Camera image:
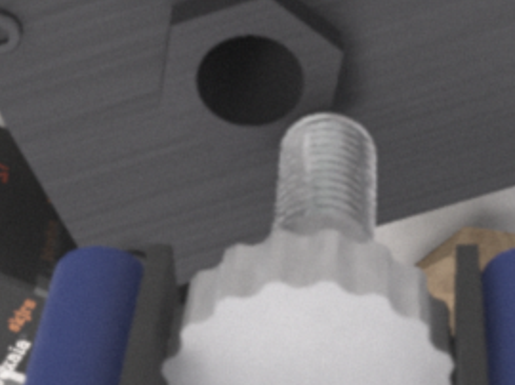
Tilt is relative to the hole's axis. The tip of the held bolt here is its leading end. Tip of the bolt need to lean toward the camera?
Yes

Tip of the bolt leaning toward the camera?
No

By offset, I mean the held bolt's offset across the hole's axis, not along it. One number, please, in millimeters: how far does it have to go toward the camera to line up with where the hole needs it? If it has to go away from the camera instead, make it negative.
+9 mm

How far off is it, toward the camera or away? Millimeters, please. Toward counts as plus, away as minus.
-9 mm

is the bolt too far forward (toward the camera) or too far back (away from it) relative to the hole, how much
too far back, 9 mm

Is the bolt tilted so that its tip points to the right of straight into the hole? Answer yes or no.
yes

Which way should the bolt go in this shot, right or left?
It should go left.

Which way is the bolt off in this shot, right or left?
It's off to the right.

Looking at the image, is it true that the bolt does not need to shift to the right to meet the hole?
Yes
